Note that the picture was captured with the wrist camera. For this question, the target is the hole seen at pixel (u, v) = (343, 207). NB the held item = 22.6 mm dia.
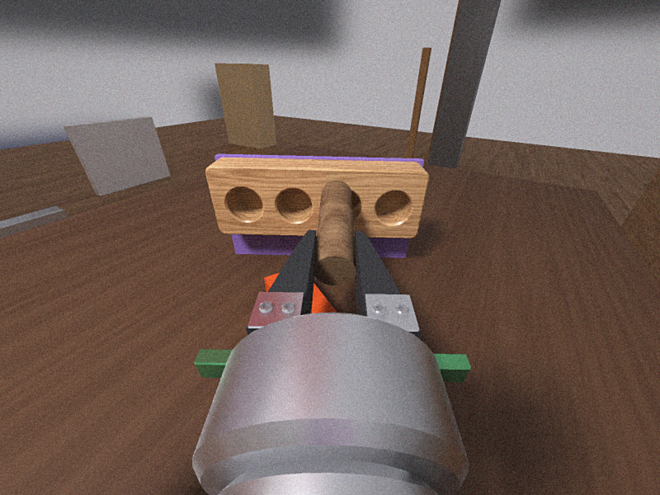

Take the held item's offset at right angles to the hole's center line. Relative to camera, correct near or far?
Far

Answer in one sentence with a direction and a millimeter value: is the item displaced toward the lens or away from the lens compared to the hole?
It is displaced 14 mm toward the lens.

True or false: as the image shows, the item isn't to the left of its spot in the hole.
False

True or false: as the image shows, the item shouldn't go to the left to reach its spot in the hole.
True

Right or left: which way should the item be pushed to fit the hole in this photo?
It should be pushed to the right.

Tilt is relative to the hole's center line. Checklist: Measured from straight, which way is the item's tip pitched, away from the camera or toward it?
The tip is pitched 8.8° toward the camera.
